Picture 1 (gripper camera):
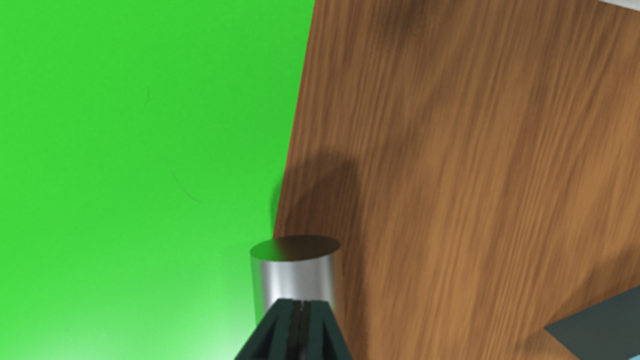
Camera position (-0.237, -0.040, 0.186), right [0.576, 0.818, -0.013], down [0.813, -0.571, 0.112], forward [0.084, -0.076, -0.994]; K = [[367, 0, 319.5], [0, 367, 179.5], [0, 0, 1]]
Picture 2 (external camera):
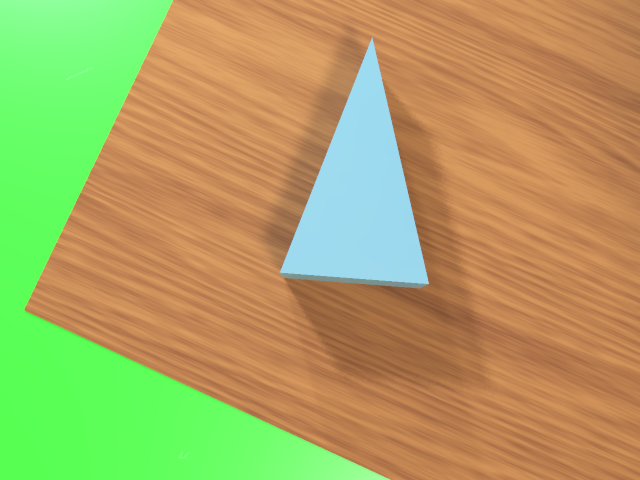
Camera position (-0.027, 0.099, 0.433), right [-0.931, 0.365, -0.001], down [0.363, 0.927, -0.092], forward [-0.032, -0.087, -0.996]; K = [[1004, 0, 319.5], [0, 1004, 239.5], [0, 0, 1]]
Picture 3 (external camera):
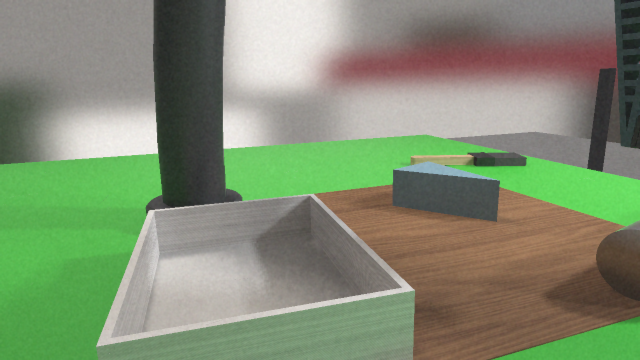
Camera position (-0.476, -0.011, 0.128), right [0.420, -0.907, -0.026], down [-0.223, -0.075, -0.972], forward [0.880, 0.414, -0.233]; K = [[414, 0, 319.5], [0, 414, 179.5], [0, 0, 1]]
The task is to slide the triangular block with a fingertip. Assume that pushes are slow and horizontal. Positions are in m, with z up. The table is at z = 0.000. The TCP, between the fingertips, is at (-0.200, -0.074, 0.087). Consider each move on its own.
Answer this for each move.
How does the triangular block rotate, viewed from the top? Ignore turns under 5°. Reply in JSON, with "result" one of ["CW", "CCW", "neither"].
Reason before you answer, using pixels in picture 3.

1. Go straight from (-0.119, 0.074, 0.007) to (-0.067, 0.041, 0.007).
Center of mass: (436, 188)
Path: (403, 214) to (449, 202)
Looking along the push, its line passes 0.014 m right of the center of mass.
Pushing on the right turns it counterclockwise.
Answer: {"result": "CCW"}

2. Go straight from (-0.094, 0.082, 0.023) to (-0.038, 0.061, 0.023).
Center of mass: (436, 188)
Path: (401, 190) to (435, 178)
Looking along the push, its line passes 0.014 m left of the center of mass.
Pushing on the left turns it clockwise.
Answer: {"result": "CW"}

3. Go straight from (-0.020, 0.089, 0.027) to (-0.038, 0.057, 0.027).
Center of mass: (436, 188)
Path: (412, 170) to (438, 176)
Looking along the push, its line passes 0.020 m left of the center of mass.
Pushing on the left turns it clockwise.
Answer: {"result": "CW"}
